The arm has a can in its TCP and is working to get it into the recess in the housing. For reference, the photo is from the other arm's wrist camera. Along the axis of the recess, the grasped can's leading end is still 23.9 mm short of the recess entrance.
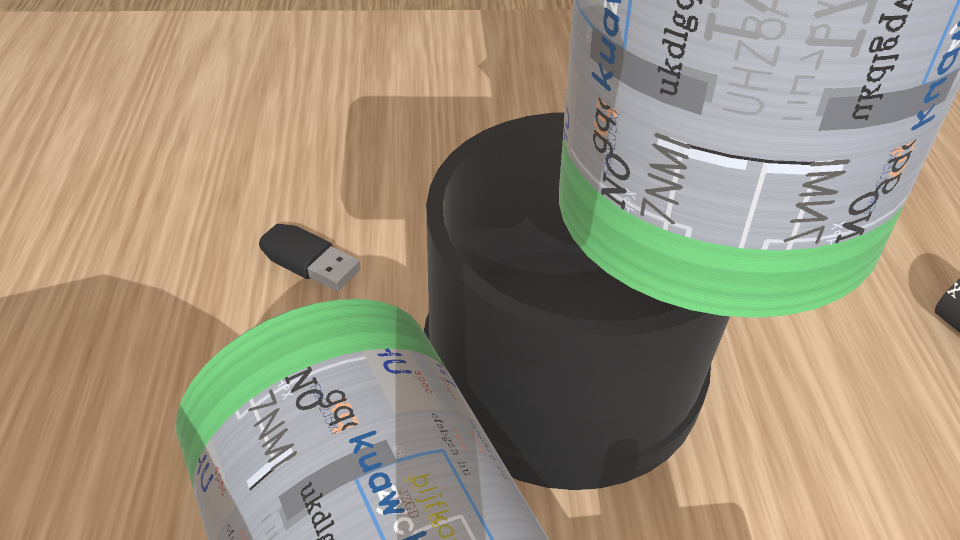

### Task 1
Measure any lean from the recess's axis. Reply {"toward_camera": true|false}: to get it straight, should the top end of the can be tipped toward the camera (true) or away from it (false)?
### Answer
{"toward_camera": true}
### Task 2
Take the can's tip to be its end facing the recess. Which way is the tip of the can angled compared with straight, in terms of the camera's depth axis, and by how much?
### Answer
Toward the camera, 2°
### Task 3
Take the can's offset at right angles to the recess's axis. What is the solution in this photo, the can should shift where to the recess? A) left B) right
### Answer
A
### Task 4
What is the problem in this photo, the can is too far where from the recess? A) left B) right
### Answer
B
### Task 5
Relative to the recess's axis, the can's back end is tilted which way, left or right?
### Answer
left
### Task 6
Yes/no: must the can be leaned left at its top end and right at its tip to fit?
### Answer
no
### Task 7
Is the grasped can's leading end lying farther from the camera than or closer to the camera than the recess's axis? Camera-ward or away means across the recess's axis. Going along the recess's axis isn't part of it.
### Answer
closer
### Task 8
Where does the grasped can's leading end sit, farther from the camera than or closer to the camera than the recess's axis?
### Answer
closer
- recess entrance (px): (589, 208)
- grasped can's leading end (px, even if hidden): (714, 209)
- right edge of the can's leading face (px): (868, 237)
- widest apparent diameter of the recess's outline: 297 px
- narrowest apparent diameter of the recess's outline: 196 px
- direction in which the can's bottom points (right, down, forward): [0.01, 0.72, 0.69]
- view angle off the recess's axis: 49 degrees
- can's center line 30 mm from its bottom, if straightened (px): (756, 79)
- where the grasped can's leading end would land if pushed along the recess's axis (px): (687, 289)
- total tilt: 3 degrees
